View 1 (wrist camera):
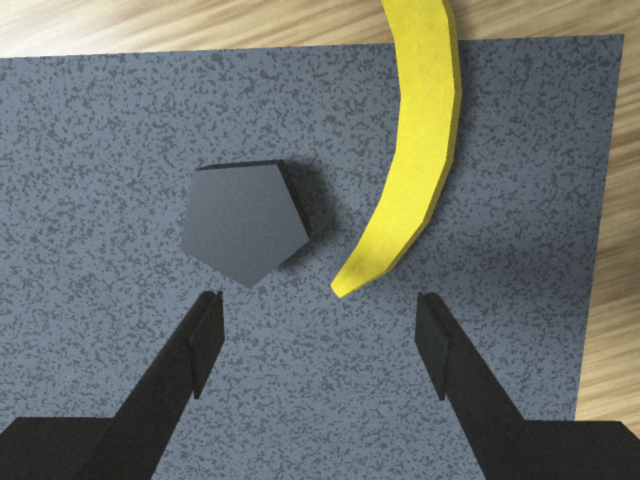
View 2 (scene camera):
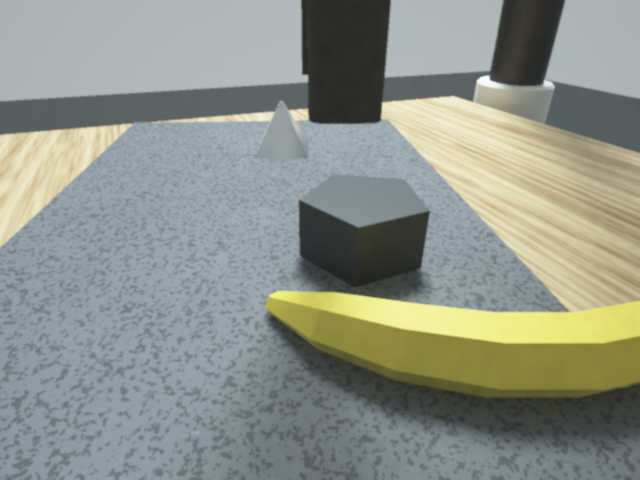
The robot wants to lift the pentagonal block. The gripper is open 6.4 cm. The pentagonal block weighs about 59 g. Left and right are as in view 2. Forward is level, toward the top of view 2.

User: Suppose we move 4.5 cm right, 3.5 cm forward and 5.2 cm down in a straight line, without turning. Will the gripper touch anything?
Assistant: No.
